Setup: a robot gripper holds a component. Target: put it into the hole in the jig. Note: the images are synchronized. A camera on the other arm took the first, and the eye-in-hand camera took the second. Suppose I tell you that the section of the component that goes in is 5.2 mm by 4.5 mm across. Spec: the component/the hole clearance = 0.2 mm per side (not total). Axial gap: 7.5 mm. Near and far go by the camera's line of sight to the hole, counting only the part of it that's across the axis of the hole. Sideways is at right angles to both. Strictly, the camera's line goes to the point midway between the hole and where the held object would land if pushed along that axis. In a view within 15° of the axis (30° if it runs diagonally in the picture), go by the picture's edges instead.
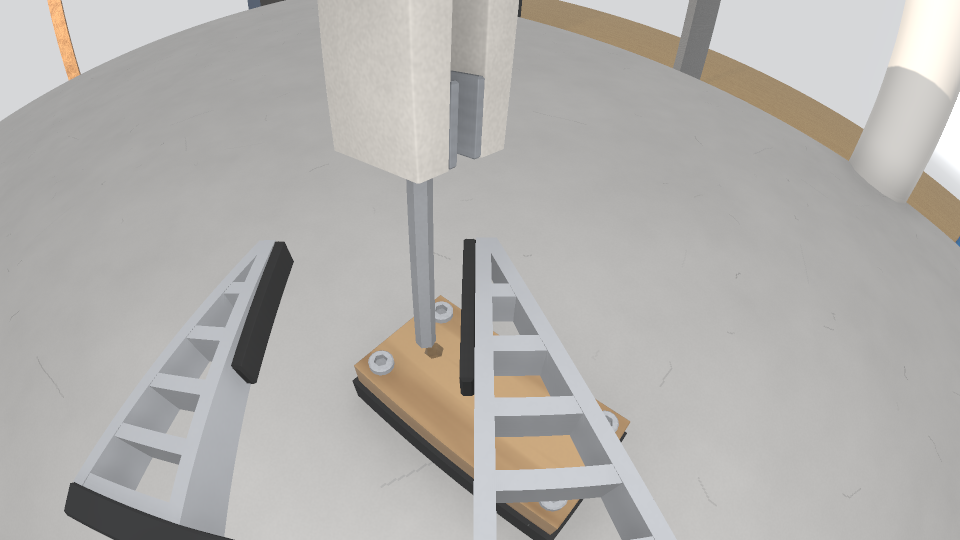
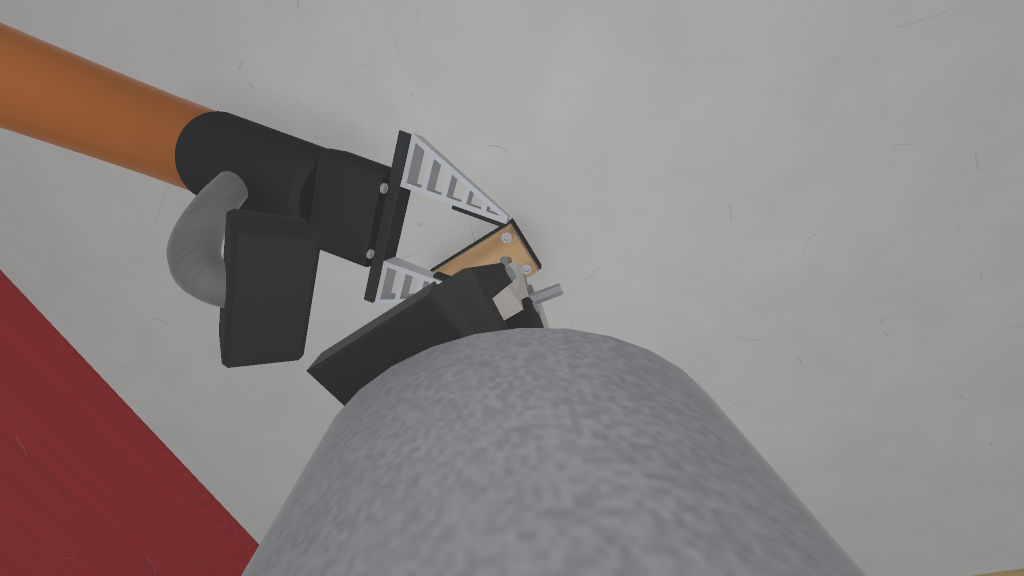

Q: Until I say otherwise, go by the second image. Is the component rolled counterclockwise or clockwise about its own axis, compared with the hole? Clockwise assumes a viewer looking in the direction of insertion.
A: Clockwise

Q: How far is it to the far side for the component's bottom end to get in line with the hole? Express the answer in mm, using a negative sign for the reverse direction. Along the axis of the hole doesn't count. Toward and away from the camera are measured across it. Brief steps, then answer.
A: The second image: tip at (503, 259), hole at (508, 260)
The first image: tip at (425, 342), hole at (434, 350)
Let g be the gap along the axis, d the offset away from the second image's camera, and s the offset to the right in the second image
s ≈ -2.7 mm
In the second image it looks 0.6 mm out along the axis: 0.28 g + 0.96 d + 0.02 s = 0.6
In the first image it looks 2.2 mm out along the axis: 0.56 g - 0.15 d + 0.82 s = 2.2
Solving: g = 7.5 mm, d = -1.5 mm
So: +1.5

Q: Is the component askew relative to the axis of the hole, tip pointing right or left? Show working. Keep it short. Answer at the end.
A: Tip at (503, 259)
10 mm back along its center line: (504, 264)
If it were straight, that would be at (501, 264)
The difference has a component of 2.5 px right
At about 1.68 px/mm, that's 2.5 / 1.68 = 1.5 mm
Its rear end leans asin(1.5 / 10) = 9° that way, so its tip points left
So: Left
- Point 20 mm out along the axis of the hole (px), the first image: (431, 303)
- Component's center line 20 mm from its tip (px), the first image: (422, 281)
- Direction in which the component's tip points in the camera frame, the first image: [-0.05, 0.80, 0.60]
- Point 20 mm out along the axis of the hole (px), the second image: (504, 269)
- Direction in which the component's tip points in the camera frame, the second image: [-0.05, -0.38, 0.92]
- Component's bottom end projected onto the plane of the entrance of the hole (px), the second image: (505, 256)
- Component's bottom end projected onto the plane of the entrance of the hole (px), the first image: (427, 358)

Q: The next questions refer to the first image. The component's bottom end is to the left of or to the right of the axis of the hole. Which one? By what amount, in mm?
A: 2.0 mm left

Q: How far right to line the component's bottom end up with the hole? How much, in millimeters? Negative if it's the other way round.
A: +2.0
